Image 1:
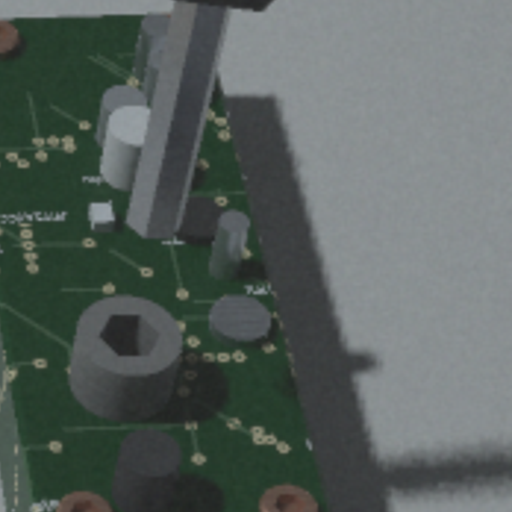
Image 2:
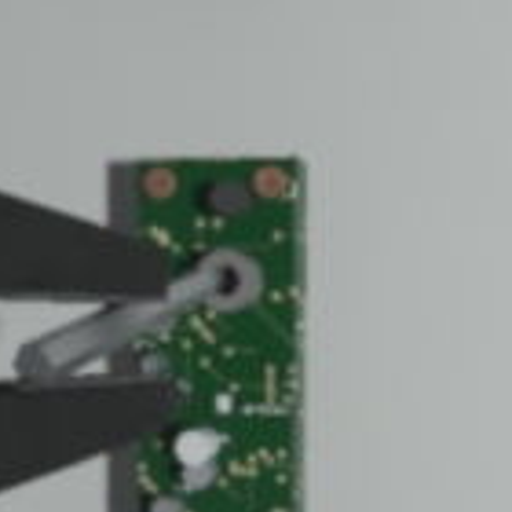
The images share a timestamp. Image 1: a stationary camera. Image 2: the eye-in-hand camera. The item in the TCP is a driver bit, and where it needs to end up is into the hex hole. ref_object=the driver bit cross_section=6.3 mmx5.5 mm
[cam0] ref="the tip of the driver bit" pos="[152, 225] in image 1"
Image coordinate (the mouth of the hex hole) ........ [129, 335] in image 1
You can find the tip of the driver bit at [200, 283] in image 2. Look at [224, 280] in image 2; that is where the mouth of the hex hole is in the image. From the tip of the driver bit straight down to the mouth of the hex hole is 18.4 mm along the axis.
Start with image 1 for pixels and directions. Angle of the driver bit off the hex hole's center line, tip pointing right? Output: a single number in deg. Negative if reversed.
-1
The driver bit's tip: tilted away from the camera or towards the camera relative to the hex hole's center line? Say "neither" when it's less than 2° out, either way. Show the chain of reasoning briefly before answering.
If it were straight, the driver bit would be seen about 43° from end-on
It's seen about 53° from end-on
Its tail end leans 53 - 43 = 10° away from the camera, so its tip points towards the camera
Answer: Towards
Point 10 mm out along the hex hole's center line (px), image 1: [140, 279]
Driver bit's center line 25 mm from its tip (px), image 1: [194, 43]
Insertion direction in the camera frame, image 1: [0.02, 0.67, 0.74]
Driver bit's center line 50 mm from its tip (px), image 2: [93, 336]
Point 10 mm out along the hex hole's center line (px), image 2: [213, 279]
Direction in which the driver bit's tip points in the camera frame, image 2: [0.19, -0.19, 0.96]
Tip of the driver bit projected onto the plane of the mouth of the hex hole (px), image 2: [222, 283]
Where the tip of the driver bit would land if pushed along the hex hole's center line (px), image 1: [131, 331]
